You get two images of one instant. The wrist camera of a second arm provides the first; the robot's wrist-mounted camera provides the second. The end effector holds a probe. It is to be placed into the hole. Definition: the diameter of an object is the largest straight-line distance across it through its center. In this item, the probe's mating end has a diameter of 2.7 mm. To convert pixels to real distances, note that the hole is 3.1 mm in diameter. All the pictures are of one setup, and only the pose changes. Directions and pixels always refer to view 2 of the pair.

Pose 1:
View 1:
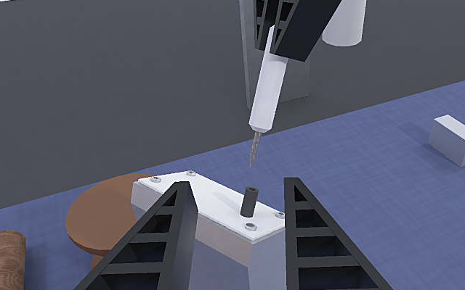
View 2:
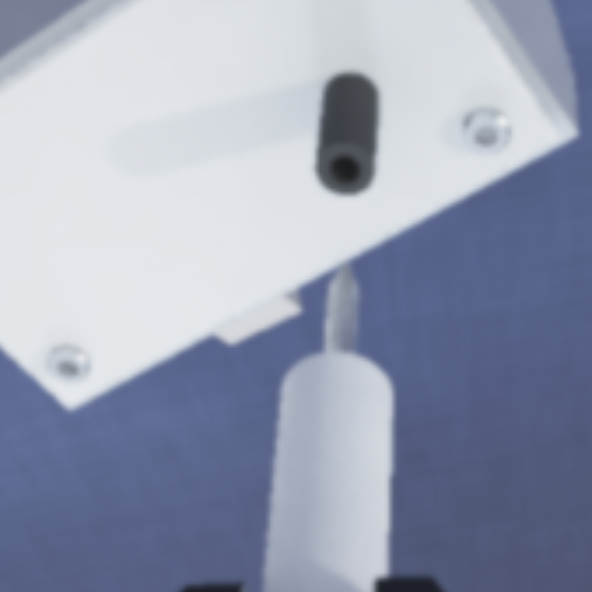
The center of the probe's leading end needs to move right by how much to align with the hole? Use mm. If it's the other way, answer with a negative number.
-1
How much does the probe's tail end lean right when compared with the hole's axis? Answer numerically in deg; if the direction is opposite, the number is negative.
1
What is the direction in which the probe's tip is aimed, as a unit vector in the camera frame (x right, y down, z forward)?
[-0.02, -0.77, 0.64]

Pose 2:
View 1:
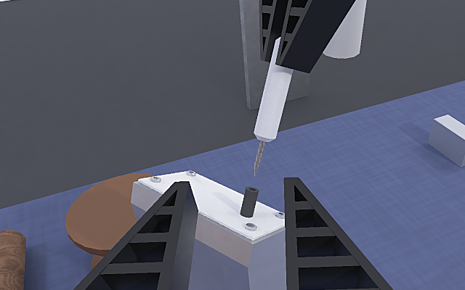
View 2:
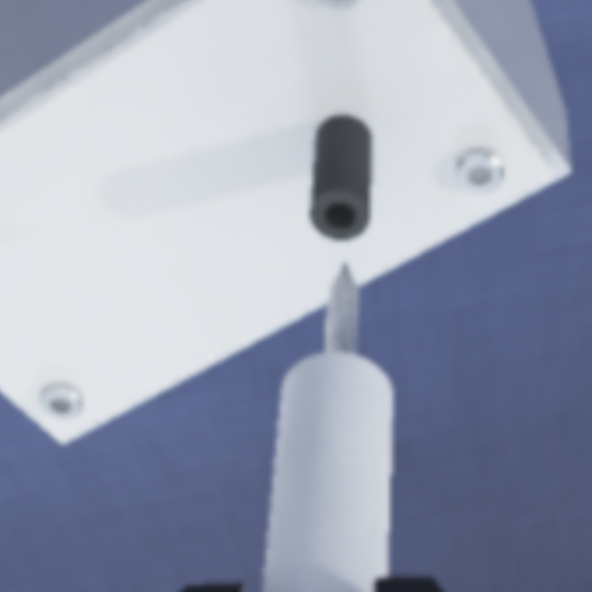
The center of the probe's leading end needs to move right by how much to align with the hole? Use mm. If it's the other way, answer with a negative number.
-1
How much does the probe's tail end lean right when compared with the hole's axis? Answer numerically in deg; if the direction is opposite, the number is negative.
0
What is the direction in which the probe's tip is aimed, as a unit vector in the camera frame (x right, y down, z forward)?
[-0.02, -0.77, 0.64]

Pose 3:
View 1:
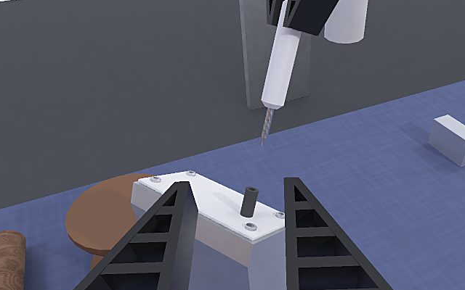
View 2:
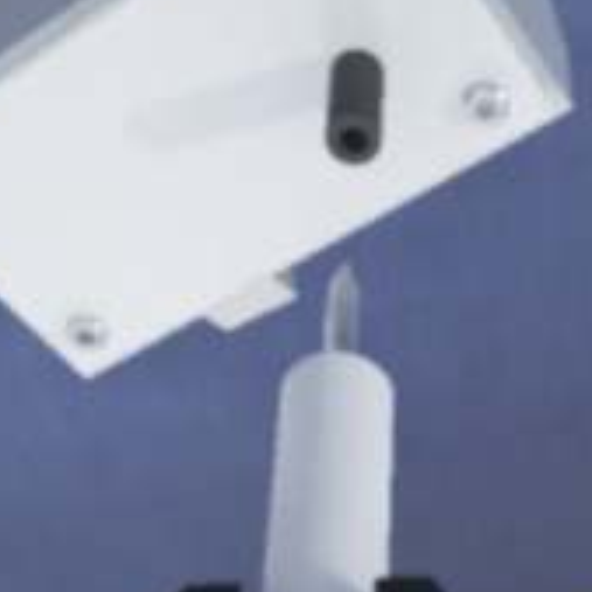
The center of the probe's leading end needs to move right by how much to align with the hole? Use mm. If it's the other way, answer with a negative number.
0
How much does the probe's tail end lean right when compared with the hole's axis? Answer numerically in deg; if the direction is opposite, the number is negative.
0
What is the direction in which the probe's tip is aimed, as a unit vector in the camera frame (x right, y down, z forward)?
[-0.02, -0.77, 0.64]

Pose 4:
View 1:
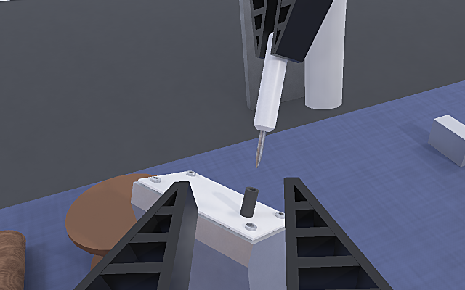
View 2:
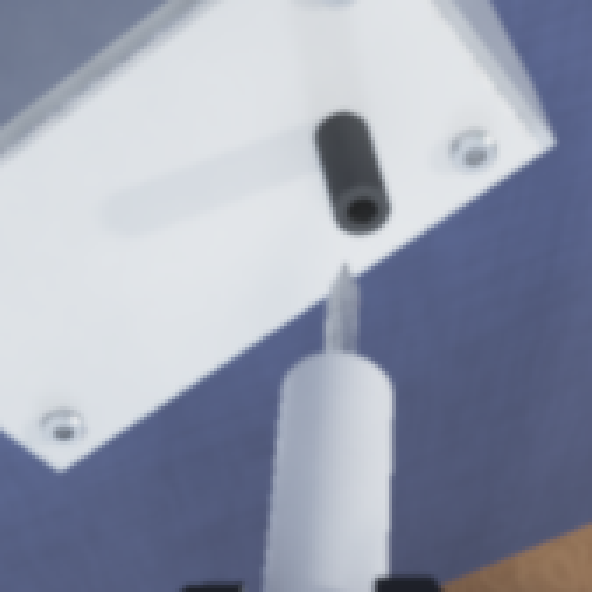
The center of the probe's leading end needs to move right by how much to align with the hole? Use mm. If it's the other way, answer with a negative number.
3
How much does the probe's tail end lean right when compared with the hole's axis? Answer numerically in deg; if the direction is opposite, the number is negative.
-11
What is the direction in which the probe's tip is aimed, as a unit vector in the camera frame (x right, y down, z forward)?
[-0.02, -0.77, 0.64]

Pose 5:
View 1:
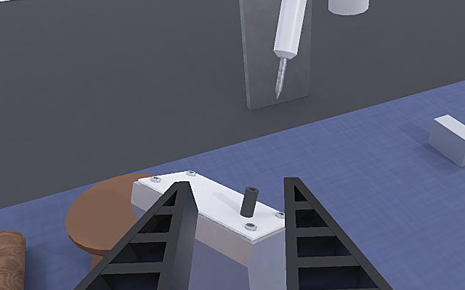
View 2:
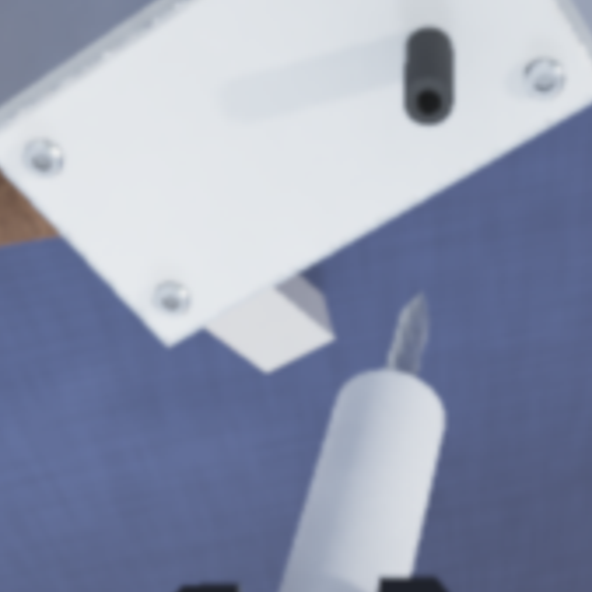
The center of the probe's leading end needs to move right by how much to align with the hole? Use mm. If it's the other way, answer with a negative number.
0
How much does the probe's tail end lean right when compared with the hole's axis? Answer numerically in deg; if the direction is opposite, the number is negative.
-8
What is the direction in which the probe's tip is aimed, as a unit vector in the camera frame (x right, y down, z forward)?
[0.12, -0.72, 0.68]

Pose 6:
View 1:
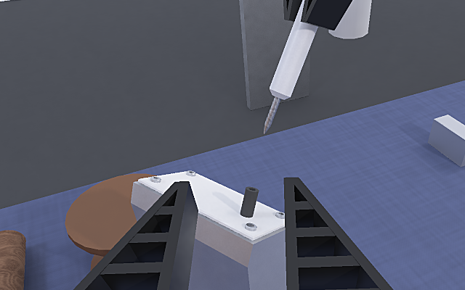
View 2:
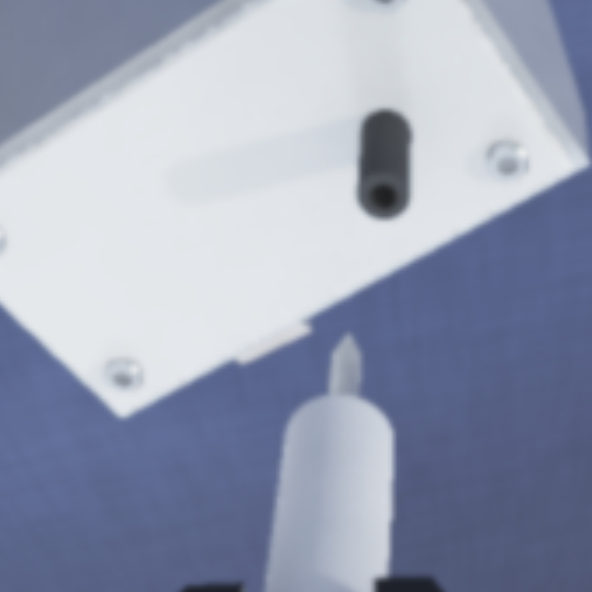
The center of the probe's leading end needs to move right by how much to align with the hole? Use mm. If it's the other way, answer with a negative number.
3
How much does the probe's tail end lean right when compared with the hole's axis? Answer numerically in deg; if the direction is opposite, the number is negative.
-1
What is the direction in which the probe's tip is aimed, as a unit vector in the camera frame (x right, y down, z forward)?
[-0.02, -0.65, 0.76]
